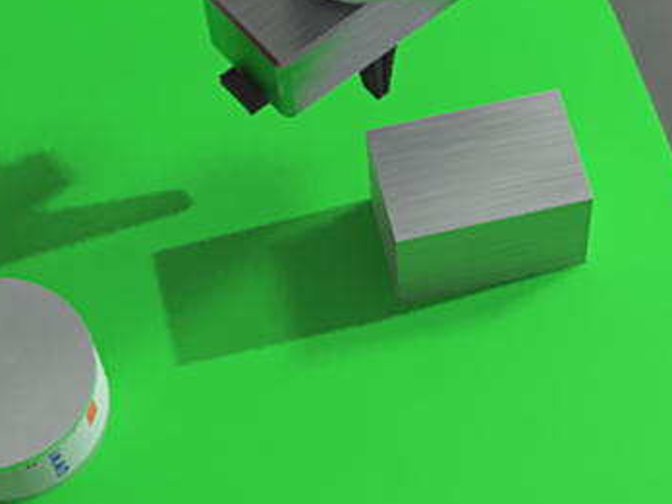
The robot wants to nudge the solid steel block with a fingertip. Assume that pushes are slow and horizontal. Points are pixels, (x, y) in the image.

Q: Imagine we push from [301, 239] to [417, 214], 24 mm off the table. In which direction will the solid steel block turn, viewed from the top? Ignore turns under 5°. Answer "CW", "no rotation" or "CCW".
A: no rotation
